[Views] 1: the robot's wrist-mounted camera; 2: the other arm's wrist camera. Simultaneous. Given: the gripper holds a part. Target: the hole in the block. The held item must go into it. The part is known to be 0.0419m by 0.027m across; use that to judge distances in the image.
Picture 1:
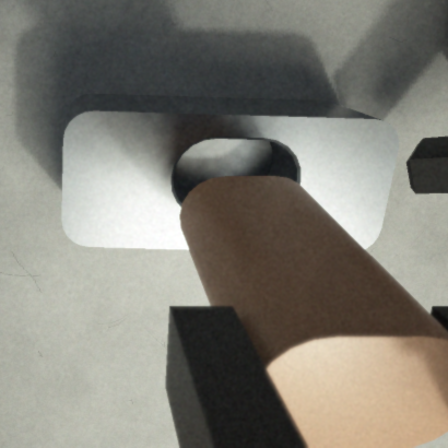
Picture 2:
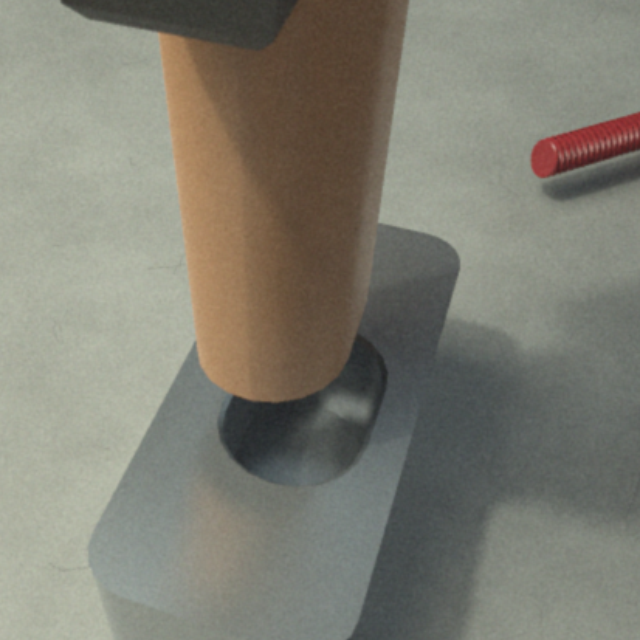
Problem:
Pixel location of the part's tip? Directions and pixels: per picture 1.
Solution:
[245, 215]
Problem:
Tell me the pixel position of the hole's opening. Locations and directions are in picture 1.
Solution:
[235, 179]
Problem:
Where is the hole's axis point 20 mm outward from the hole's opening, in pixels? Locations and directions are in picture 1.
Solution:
[253, 199]
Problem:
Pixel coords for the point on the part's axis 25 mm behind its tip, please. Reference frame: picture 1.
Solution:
[271, 255]
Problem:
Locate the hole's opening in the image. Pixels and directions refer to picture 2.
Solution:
[304, 397]
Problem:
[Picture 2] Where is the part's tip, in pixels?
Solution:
[284, 317]
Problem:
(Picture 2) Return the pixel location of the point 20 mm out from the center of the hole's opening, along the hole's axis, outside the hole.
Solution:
[317, 321]
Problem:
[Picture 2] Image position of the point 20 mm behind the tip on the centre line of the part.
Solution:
[286, 218]
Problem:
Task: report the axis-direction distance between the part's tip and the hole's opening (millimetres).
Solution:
18.0 mm
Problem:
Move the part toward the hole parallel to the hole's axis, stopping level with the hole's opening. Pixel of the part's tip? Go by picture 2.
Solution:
[276, 384]
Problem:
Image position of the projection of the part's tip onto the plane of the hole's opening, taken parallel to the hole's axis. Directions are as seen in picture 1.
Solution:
[230, 197]
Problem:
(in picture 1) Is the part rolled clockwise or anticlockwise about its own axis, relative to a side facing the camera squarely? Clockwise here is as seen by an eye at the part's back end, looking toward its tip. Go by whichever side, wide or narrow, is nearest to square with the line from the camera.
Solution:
Clockwise
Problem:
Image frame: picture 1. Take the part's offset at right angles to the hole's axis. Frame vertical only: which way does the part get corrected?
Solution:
Toward the top
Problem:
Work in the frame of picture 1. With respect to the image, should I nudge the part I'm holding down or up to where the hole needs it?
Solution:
up
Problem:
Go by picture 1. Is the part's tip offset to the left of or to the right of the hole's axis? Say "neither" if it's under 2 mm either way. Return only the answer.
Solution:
neither
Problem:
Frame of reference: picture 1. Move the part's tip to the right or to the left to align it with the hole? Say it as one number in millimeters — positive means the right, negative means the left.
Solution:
1.5
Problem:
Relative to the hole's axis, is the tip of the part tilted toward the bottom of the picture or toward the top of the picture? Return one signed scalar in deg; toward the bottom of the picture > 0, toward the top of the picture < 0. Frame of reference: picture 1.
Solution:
-4
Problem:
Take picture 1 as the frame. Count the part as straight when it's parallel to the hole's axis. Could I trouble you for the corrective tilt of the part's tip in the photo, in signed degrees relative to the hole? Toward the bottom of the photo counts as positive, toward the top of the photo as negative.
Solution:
+4°
